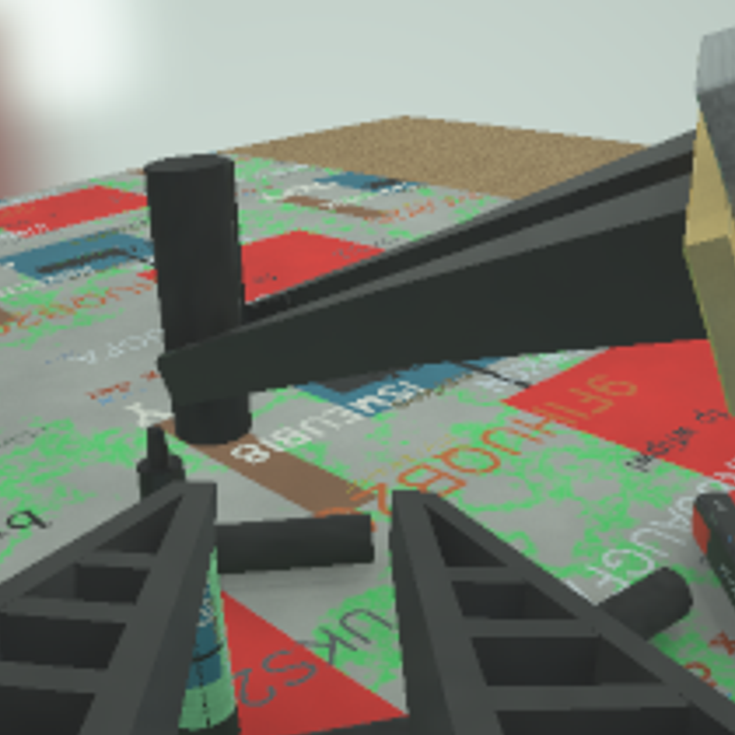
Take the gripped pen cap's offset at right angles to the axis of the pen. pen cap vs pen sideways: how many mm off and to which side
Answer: 12.7 mm, right
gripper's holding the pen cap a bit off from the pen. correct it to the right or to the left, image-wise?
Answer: to the left
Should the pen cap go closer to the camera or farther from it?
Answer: Farther
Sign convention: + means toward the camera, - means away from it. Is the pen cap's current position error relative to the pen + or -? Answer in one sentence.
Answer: The error is +.
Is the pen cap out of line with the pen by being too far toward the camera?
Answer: Yes
